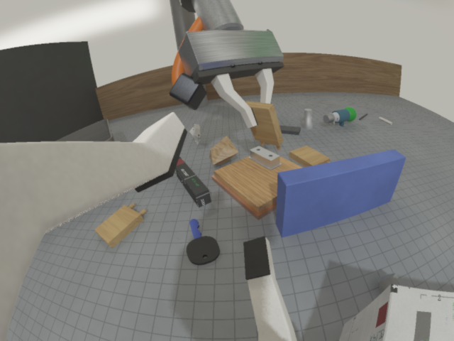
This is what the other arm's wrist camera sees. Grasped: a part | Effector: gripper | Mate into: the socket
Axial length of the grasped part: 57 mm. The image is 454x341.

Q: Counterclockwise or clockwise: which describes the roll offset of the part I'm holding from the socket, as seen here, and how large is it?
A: Counterclockwise, 11°.

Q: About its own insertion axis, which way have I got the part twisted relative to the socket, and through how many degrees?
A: Counterclockwise, through 11 degrees.

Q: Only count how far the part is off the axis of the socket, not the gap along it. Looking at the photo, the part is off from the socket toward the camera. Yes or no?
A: Yes

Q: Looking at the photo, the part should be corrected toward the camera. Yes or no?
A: No

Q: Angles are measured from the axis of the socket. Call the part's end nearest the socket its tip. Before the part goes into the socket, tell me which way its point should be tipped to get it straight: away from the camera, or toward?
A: Toward

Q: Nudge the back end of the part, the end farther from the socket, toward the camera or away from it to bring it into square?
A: Away from it

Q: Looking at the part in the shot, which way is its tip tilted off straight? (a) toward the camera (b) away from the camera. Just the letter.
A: b

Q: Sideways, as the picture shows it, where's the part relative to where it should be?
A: Too far right

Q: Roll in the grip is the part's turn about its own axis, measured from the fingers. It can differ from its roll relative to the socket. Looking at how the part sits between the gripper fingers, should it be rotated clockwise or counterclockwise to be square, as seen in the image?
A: Clockwise

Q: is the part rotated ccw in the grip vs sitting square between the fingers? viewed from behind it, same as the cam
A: yes

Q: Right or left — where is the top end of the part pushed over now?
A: It is pushed over to the left.
